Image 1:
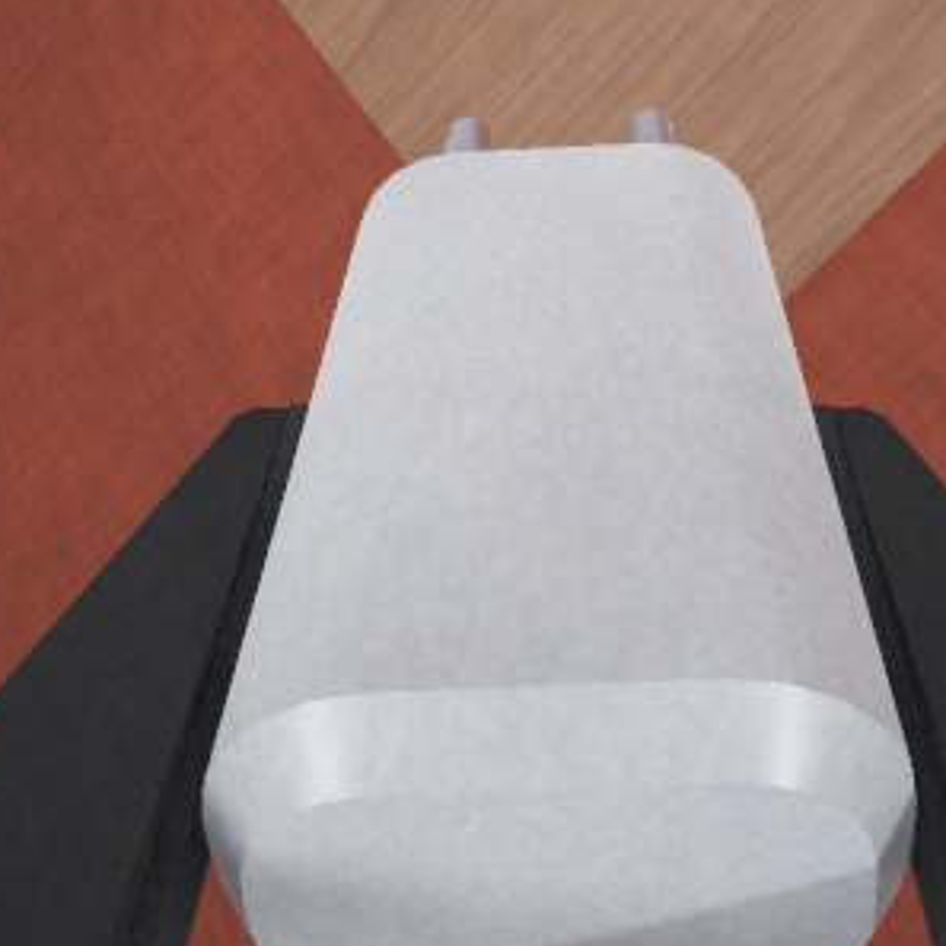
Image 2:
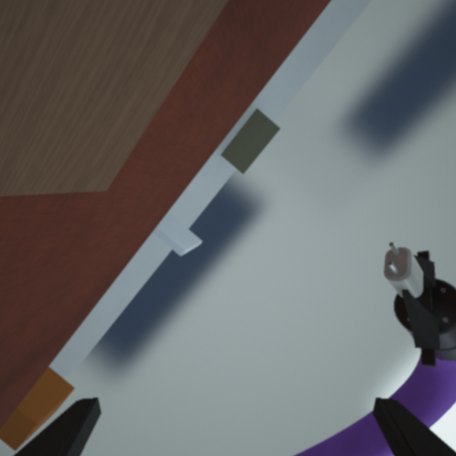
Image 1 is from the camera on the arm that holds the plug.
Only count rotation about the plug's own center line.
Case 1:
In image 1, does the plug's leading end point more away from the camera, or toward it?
away

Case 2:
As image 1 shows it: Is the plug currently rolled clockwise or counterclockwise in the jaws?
counterclockwise
